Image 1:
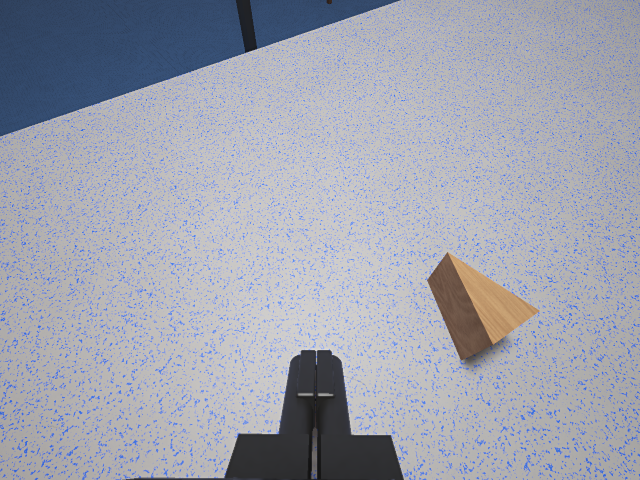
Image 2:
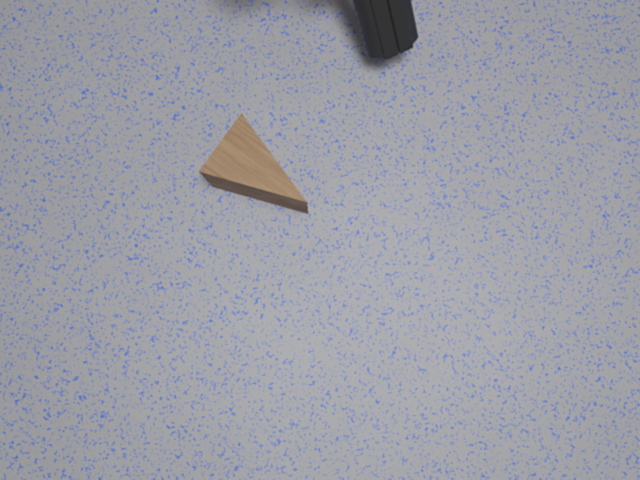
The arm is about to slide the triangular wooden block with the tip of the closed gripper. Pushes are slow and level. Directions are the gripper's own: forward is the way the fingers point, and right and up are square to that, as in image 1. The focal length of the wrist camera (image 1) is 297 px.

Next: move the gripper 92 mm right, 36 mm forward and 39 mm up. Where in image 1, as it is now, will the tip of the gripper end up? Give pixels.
(477, 268)

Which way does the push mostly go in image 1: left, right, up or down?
right

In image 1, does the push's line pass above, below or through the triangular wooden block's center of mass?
Above it

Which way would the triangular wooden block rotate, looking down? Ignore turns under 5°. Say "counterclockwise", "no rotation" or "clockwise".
clockwise

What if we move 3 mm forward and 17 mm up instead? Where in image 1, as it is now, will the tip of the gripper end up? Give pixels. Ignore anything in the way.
(316, 329)

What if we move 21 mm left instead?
(271, 363)

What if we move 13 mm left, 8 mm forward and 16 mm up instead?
(289, 323)
